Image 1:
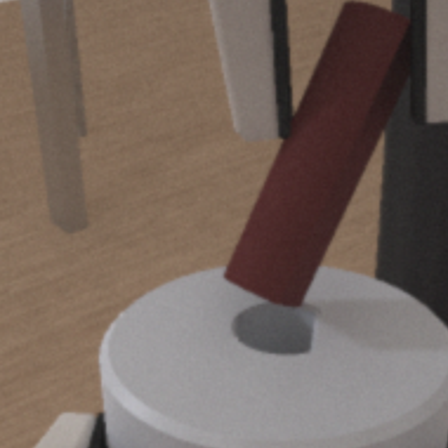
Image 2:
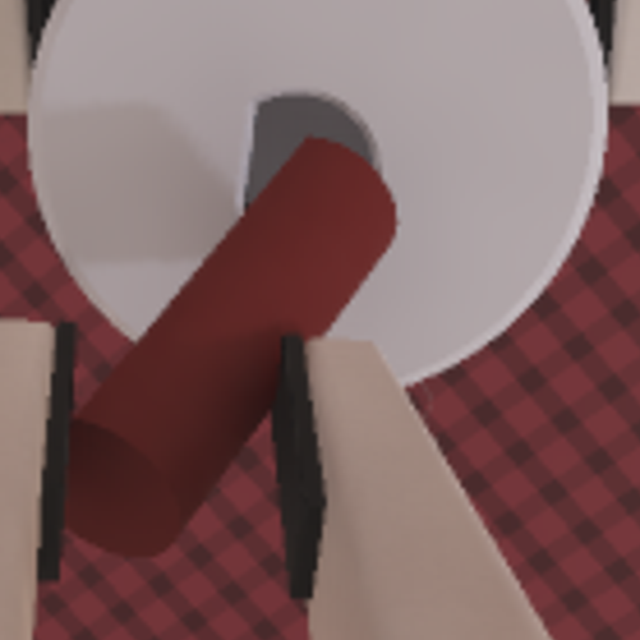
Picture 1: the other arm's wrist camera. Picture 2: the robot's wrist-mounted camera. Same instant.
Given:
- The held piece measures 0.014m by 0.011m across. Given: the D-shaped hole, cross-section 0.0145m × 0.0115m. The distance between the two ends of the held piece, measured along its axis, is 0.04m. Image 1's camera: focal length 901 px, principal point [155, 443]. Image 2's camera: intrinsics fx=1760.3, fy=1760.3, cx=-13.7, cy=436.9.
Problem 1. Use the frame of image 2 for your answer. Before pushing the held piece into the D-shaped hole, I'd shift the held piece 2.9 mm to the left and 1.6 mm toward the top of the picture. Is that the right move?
No. Tilt the held piece's back end 22.7° to the right and 21.6° toward the top of the picture, pivoting on its tip. Turn it 18.3° anticlockwise, as seen from its back end. Then make that move, and push it straight in.
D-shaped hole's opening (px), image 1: [284, 326]
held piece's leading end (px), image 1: [265, 295]
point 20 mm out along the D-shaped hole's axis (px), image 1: [290, 198]
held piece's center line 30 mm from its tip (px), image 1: [357, 96]
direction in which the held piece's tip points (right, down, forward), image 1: [-0.39, 0.88, 0.28]
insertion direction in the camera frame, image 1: [0.05, 0.79, 0.61]
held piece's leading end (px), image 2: [323, 204]
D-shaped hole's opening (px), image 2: [293, 174]
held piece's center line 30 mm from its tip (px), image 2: [161, 410]
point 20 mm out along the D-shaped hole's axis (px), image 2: [285, 230]
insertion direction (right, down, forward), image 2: [0.19, -0.36, 0.91]
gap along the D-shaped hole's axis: 4.3 mm
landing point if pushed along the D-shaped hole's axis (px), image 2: [324, 193]
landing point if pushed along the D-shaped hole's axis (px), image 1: [265, 320]
